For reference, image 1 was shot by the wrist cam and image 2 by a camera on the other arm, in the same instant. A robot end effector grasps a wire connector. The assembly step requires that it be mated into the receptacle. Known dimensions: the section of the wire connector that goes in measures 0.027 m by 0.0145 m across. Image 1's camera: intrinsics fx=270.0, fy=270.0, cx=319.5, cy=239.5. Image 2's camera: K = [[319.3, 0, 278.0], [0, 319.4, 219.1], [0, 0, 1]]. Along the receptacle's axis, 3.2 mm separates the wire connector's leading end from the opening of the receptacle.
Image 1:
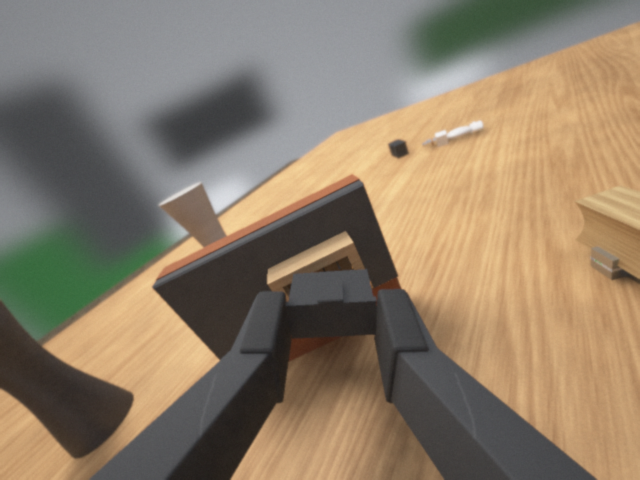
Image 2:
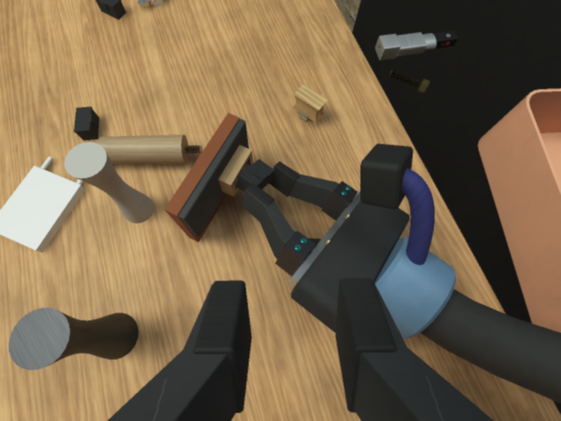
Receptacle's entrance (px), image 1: (322, 286)
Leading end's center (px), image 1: (331, 286)
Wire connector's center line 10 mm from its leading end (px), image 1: (331, 304)
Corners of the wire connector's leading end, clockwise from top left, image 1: (293, 273), (366, 268), (367, 299), (298, 302)
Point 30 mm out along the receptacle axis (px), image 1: (340, 343)
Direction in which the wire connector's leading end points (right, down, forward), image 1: [0.02, -0.49, 0.87]
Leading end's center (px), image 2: (247, 172)
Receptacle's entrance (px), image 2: (242, 174)
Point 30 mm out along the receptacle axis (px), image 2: (274, 188)
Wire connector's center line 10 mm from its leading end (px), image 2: (256, 179)
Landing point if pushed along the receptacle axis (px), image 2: (244, 170)
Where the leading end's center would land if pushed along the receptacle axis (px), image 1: (329, 282)

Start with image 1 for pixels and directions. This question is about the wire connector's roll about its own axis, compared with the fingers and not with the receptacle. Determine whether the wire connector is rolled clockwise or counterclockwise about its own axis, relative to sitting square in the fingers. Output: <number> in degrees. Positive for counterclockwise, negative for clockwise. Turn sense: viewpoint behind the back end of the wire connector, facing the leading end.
+3

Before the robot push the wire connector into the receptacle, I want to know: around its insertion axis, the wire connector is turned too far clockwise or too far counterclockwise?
Too far clockwise

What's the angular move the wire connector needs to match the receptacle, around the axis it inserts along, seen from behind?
19 degrees counterclockwise

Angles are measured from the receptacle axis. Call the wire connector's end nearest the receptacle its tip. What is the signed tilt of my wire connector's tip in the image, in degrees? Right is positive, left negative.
12°

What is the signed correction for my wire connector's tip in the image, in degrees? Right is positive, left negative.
-12°

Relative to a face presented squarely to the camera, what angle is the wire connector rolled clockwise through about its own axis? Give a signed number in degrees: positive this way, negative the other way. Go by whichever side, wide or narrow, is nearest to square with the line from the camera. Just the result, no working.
-3

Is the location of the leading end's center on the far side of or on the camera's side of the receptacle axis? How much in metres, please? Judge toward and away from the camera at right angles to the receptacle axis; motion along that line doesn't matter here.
0.0007 m to the camera's side

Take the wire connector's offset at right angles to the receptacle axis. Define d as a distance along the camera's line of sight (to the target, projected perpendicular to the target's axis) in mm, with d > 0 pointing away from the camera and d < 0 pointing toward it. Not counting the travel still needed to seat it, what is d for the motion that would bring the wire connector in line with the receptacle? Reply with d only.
0.7
